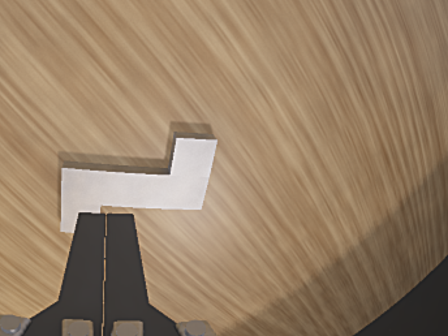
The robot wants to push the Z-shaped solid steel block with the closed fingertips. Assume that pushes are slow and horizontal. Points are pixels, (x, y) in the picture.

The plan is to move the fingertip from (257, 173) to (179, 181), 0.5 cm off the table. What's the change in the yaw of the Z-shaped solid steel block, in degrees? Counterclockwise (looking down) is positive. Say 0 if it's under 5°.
0

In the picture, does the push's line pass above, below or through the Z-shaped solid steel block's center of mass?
Through it

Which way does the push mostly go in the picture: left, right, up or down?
left
